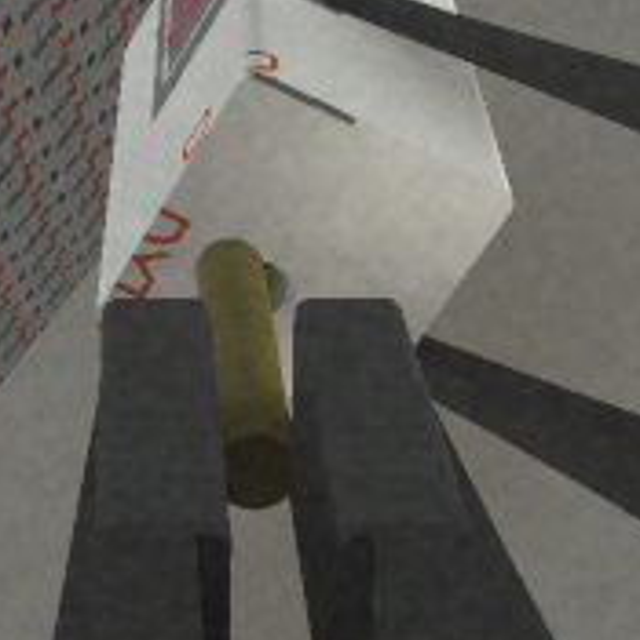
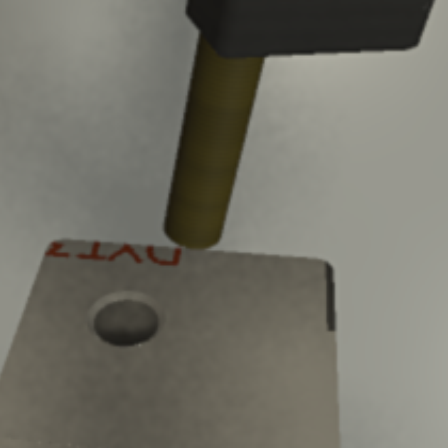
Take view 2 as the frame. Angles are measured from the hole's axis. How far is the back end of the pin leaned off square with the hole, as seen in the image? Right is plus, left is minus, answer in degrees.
9°
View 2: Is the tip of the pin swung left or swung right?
It's swung left.
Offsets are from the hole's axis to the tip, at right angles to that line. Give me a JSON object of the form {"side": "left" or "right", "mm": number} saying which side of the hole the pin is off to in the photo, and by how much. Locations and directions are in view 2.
{"side": "right", "mm": 8}
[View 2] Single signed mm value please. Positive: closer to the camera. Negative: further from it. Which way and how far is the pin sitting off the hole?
-5
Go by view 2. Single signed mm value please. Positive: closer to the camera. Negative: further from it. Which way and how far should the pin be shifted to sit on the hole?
5
